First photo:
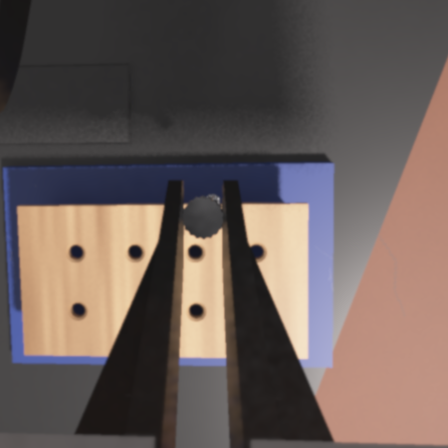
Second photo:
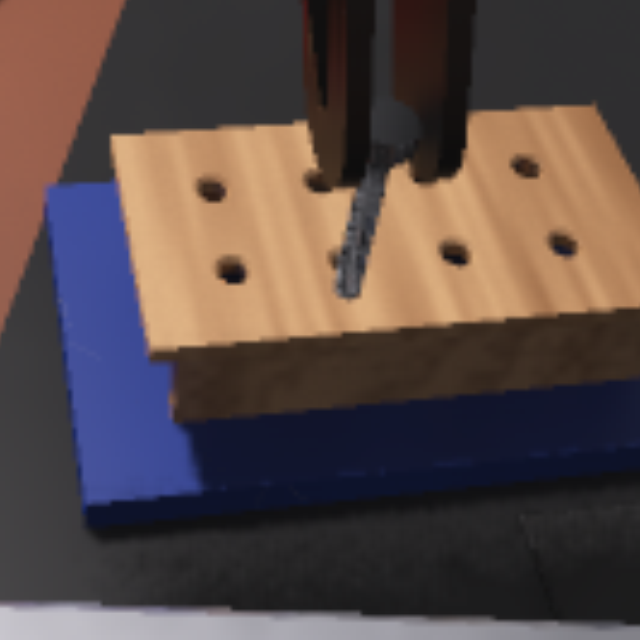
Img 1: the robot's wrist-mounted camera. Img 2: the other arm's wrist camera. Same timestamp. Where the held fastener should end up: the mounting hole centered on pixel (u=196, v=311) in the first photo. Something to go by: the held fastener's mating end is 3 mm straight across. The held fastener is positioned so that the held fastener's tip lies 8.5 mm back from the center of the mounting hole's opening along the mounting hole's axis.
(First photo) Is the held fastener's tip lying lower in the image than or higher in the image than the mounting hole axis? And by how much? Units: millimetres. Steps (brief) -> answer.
Tip at [212, 201], mounting hole at [196, 311]
Gap along the axis ≈ 8.5 mm
Pushed straight in, it lands at [213, 195]
Its miss has a component of 116.0 px up in the image
Scale that way ≈ 4.57 px/mm
Offset = 116.0 / 4.57 = 25.4 mm
Answer: higher, 25.4 mm
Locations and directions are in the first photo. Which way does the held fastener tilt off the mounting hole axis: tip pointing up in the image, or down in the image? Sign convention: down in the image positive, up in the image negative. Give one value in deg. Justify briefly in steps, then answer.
Tip at [212, 201]
20 mm back along its center line: [204, 216]
If it were straight, that would be at [210, 218]
The difference has a component of 1.8 px up in the image
At about 5.66 px/mm, that's 1.8 / 5.66 = 0.3 mm
Its tail end leans asin(0.3 / 20) = 1° that way, so its tip points down in the image
Answer: 1
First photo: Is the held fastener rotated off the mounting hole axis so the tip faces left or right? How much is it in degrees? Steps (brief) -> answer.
Tip at [212, 201]
20 mm back along its center line: [204, 216]
If it were straight, that would be at [210, 218]
The difference has a component of 6.0 px left
At about 5.77 px/mm, that's 6.0 / 5.77 = 1.0 mm
Its tail end leans asin(1.0 / 20) = 3° that way, so its tip points right
Answer: right, 3°
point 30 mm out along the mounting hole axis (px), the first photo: [189, 360]
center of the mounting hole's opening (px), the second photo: [320, 180]
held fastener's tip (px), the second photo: [346, 289]
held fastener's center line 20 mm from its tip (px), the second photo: [380, 144]
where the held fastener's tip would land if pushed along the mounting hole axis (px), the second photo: [338, 347]
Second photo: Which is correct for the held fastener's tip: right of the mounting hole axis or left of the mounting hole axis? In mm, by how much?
right, 4.6 mm
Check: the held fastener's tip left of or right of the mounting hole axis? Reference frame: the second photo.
right
